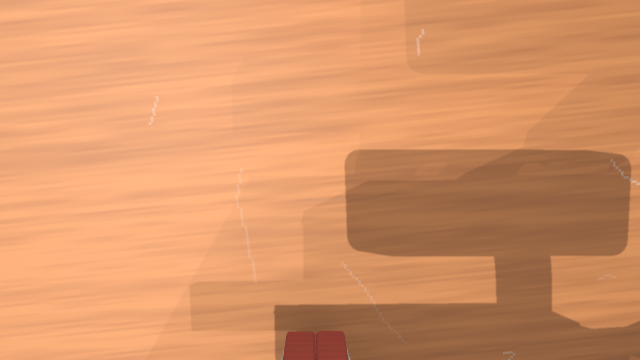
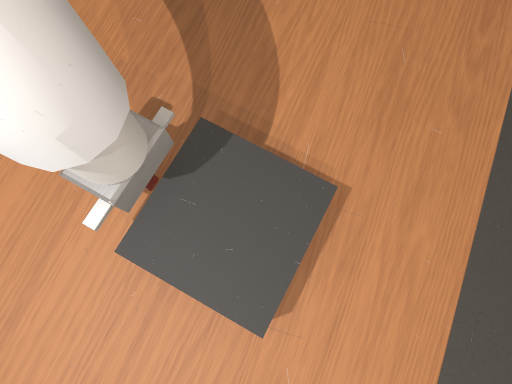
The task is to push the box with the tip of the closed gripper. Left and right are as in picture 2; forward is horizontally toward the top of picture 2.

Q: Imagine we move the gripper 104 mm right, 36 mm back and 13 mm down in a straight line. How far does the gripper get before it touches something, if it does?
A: About 10 mm
